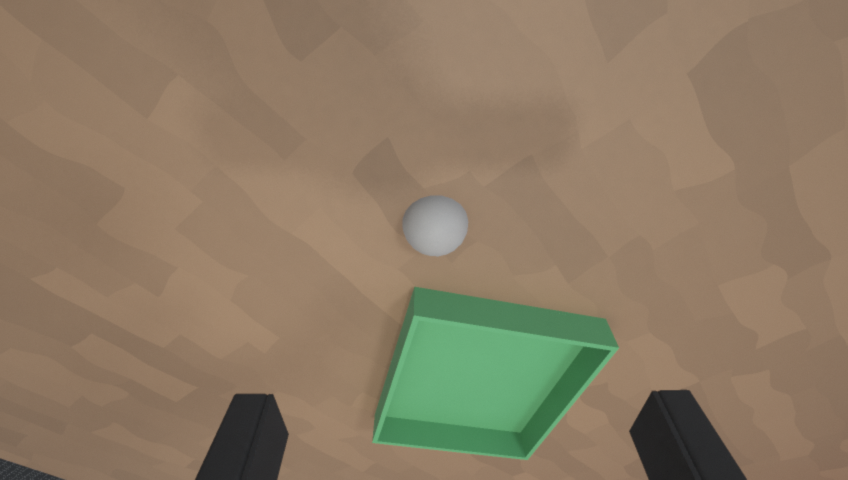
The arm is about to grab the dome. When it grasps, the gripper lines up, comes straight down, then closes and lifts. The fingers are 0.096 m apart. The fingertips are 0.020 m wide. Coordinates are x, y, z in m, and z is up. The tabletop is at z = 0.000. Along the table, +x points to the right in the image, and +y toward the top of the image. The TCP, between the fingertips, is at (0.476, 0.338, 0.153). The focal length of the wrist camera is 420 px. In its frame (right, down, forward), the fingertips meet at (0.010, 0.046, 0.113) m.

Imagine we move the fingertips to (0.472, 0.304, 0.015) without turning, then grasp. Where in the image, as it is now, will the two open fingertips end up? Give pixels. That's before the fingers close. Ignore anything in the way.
(348, 222) and (514, 220)

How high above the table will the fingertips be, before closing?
0.015 m

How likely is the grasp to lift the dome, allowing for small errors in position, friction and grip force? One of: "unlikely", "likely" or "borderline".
unlikely

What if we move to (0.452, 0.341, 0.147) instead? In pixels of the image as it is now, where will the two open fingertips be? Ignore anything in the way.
(196, 385) and (544, 382)

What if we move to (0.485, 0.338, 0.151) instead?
(314, 404) and (664, 401)
